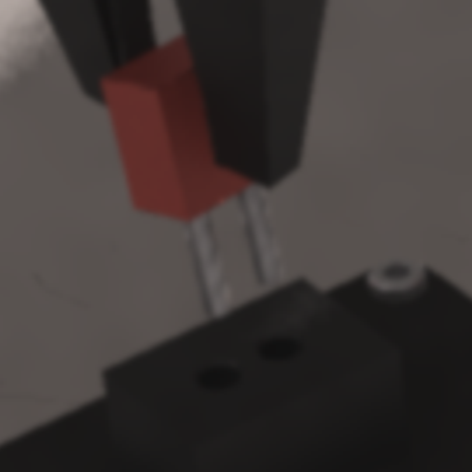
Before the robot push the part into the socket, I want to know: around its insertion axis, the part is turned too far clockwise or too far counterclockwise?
Too far counterclockwise
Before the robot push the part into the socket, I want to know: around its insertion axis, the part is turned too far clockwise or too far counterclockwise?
Too far counterclockwise
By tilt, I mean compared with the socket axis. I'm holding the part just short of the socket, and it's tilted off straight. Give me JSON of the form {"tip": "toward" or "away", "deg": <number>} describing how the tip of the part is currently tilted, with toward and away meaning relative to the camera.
{"tip": "toward", "deg": 10}
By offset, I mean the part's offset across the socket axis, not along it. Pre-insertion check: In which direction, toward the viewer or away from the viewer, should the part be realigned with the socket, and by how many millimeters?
Toward the viewer, 2.2 mm
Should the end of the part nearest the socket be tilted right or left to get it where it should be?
left
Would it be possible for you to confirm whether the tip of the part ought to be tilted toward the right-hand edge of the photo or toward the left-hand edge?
It ought to be tilted toward the left-hand edge.
